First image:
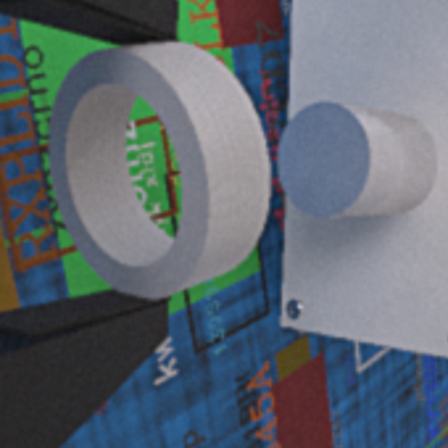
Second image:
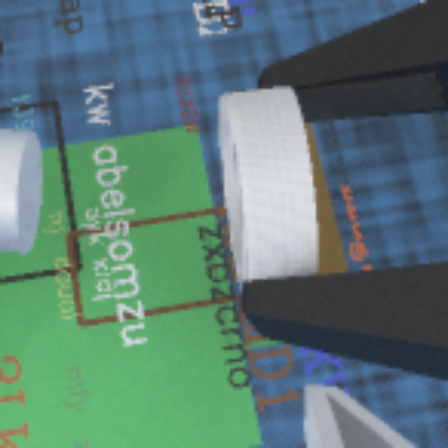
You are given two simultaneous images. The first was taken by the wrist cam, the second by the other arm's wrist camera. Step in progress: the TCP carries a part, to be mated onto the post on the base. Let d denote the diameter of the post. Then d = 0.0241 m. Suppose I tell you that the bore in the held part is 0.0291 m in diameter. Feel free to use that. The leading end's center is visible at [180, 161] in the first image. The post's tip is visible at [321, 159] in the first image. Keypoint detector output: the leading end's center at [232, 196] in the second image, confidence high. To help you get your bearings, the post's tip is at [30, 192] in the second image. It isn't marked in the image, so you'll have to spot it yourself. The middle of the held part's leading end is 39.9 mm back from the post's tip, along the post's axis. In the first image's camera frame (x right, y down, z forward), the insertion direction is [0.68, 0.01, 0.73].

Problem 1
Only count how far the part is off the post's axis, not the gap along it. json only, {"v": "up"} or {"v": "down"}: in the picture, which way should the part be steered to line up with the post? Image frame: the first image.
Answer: {"v": "up"}
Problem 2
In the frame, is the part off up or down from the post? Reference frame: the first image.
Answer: down
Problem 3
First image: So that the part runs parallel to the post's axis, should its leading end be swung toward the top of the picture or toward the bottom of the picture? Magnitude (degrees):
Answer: 12° down
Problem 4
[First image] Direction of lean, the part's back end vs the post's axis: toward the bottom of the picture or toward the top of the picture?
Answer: Down
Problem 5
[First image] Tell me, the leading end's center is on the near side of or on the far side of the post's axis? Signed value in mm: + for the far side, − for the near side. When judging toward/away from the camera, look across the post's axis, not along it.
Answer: -0.4
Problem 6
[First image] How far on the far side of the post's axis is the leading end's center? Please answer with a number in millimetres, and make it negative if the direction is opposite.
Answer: -0.4
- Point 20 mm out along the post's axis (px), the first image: [257, 155]
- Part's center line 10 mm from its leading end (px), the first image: [134, 172]
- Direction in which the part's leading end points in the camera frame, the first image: [0.68, -0.20, 0.71]
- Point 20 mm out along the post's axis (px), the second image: [130, 198]
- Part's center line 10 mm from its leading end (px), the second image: [282, 190]
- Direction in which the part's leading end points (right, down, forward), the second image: [-0.99, 0.12, -0.06]
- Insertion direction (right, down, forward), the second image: [-1.00, -0.07, 0.05]
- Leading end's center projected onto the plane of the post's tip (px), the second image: [31, 183]
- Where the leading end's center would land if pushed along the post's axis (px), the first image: [323, 168]
